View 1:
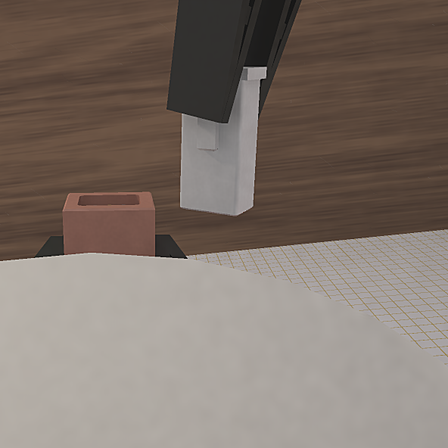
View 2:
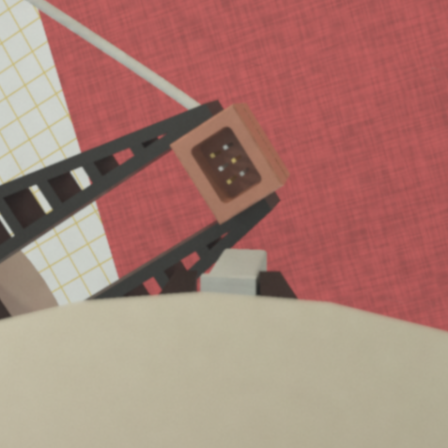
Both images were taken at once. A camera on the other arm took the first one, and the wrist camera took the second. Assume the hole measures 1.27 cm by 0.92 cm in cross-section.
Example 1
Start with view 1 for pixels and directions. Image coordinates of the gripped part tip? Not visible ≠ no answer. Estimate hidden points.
(216, 207)

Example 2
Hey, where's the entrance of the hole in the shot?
(109, 199)

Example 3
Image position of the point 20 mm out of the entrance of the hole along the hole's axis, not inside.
(107, 101)

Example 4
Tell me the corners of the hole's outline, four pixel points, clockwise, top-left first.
(79, 195), (139, 194), (140, 204), (77, 205)

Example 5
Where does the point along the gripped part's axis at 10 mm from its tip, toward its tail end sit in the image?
(218, 156)

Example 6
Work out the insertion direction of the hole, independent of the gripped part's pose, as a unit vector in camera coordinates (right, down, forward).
[0.02, 0.96, 0.27]

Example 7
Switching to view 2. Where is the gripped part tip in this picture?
(244, 278)

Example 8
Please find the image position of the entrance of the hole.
(226, 165)

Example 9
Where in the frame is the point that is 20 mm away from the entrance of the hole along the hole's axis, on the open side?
(209, 176)

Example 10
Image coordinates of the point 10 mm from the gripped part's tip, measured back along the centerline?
(239, 292)

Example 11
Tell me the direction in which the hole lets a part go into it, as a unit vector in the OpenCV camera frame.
[0.12, -0.19, 0.97]

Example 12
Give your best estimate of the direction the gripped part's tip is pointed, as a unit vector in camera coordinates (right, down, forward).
[0.12, -0.20, 0.97]

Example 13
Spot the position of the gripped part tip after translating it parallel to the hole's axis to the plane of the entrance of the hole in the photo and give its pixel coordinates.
(245, 278)

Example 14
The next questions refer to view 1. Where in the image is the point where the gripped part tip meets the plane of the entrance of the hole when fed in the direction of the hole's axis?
(216, 208)

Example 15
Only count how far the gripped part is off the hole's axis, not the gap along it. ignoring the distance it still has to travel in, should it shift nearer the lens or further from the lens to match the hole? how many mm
further from the lens, 7 mm

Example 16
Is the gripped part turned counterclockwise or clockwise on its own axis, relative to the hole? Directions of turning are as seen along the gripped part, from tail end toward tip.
clockwise
